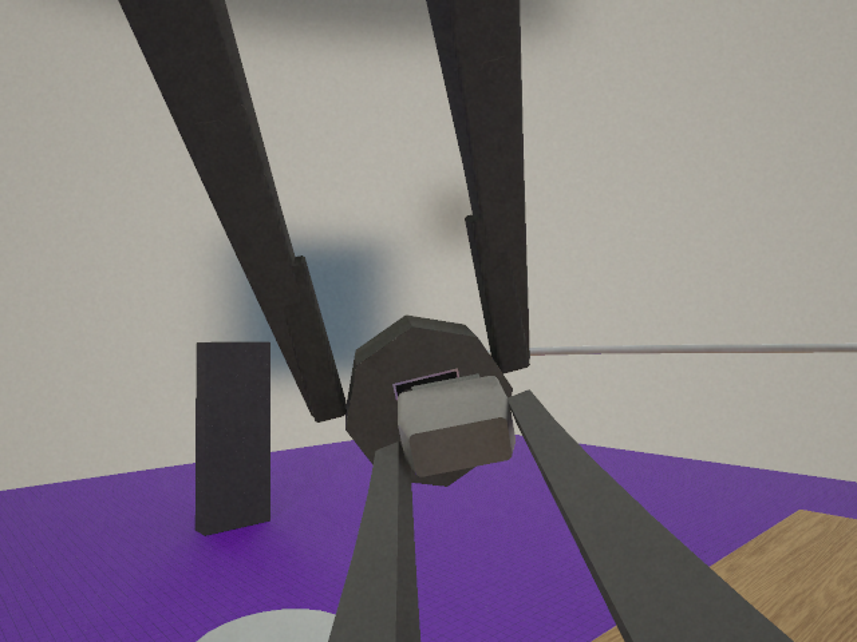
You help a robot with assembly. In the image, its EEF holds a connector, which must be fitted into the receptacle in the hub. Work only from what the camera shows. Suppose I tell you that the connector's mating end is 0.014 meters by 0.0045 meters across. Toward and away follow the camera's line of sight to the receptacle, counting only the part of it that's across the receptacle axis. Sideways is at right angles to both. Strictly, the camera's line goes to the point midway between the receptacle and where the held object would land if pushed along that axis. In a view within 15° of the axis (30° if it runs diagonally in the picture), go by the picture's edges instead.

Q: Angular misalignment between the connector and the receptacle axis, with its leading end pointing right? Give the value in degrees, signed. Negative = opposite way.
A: +5
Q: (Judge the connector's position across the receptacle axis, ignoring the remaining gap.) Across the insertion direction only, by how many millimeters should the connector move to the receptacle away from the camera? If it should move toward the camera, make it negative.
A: +3.4 mm
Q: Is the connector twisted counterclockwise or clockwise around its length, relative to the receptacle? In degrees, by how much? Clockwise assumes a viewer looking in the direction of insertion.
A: 1° clockwise
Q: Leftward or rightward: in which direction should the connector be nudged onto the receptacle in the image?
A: Leftward
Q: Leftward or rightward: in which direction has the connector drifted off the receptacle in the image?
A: Rightward
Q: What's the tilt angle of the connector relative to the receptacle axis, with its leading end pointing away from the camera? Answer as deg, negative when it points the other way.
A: 0
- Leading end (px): [447, 389]
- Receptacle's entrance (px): [427, 388]
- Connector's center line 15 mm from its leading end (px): [453, 417]
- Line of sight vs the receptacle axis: 19°
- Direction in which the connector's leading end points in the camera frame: [-0.05, -0.22, 0.97]
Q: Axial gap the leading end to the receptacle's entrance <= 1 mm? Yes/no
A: No
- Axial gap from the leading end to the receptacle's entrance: 16.5 mm
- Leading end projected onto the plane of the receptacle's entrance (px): [435, 369]
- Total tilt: 5°
